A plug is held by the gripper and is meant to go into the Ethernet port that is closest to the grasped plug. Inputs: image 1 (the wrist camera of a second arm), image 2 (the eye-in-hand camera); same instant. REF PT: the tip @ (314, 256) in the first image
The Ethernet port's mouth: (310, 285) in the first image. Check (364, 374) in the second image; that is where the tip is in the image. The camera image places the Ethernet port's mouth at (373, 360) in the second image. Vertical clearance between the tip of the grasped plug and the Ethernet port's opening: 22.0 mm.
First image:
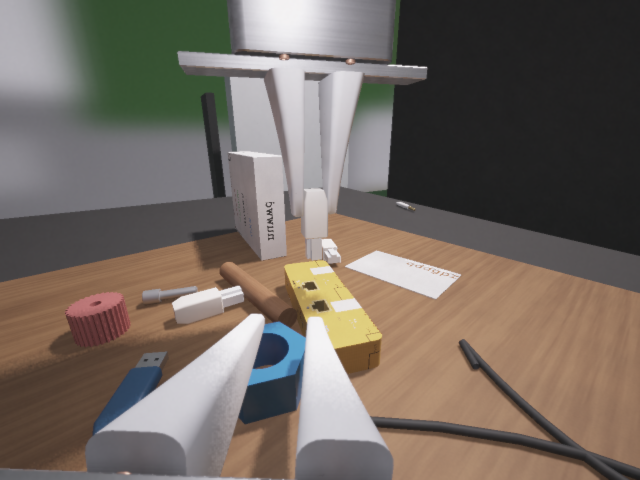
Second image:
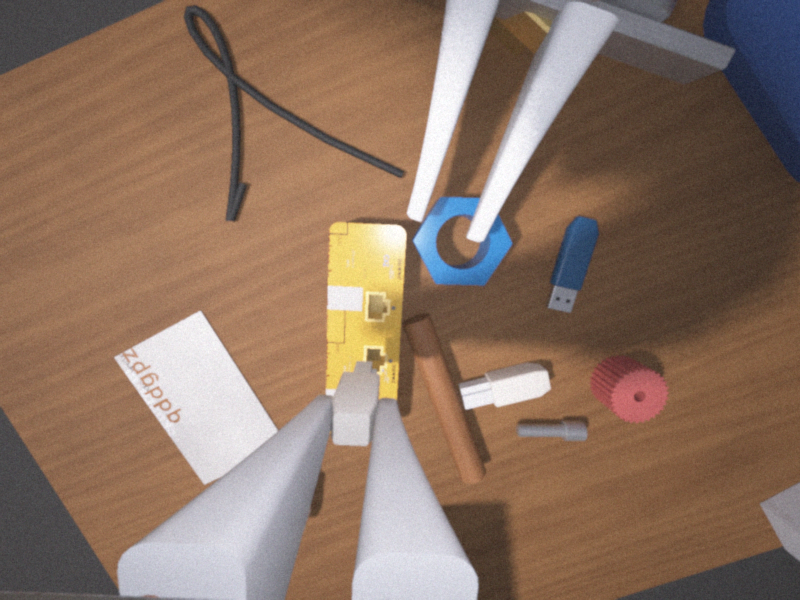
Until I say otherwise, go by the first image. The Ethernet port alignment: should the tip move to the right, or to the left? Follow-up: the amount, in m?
left, 0.003 m
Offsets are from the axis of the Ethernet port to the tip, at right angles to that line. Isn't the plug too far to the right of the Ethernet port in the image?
Yes
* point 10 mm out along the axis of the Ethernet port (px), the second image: (371, 367)
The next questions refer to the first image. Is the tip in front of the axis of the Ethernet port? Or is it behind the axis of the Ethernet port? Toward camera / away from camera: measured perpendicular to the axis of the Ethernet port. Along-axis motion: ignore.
in front
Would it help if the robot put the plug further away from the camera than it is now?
Yes
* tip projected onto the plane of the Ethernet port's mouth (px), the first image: (315, 286)
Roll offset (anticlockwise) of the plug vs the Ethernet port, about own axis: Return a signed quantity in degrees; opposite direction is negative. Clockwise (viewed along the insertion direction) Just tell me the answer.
0
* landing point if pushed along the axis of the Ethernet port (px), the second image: (368, 356)
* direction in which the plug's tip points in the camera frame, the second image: [-0.01, -0.19, 0.98]
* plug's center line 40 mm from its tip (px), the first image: (313, 196)
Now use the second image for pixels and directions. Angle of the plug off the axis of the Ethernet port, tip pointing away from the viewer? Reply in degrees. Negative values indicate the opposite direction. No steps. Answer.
0
